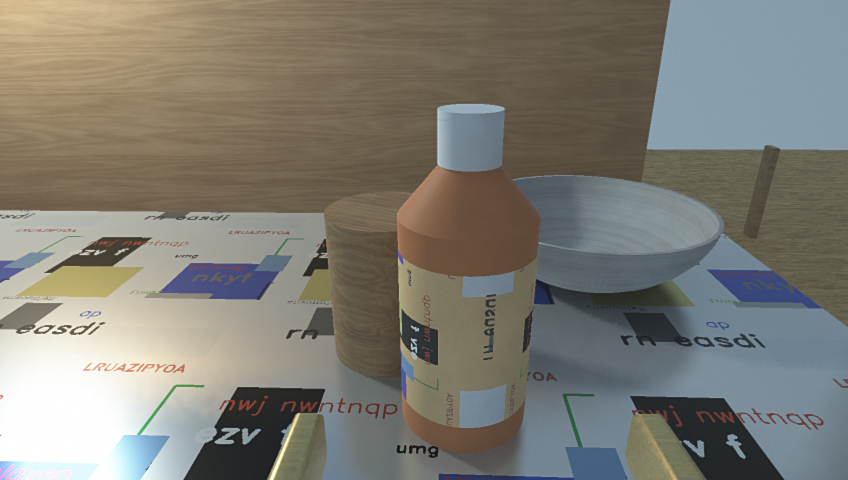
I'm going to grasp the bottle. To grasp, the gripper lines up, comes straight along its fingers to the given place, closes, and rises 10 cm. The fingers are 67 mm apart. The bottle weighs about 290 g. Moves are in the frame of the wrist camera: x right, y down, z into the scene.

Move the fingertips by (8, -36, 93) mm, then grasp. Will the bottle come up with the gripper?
No.

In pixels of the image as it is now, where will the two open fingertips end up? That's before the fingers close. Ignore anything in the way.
(389, 258) and (555, 258)

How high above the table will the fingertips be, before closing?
102 mm

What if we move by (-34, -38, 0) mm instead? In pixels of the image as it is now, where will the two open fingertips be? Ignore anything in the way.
(174, 263) and (475, 262)

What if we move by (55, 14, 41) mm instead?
(533, 431) and (756, 431)

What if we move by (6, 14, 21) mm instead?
(362, 456) and (617, 457)

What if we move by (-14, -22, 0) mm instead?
(264, 337) and (566, 337)

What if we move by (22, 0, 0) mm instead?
(424, 434) and (728, 435)

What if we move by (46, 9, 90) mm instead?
(484, 371) and (653, 371)
